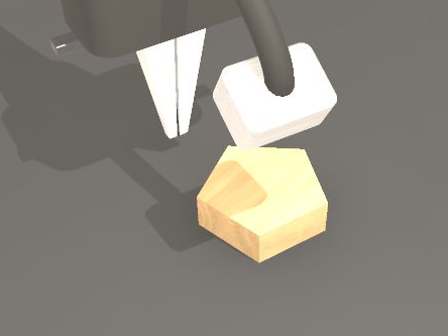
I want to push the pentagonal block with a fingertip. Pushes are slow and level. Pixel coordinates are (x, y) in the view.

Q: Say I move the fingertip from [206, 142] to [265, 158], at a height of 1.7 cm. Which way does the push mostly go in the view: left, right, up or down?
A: right

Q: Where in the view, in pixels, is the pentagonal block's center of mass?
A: [263, 198]

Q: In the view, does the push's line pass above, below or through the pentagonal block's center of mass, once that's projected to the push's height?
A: Above it

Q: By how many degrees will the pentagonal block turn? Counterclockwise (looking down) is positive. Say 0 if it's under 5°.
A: -20
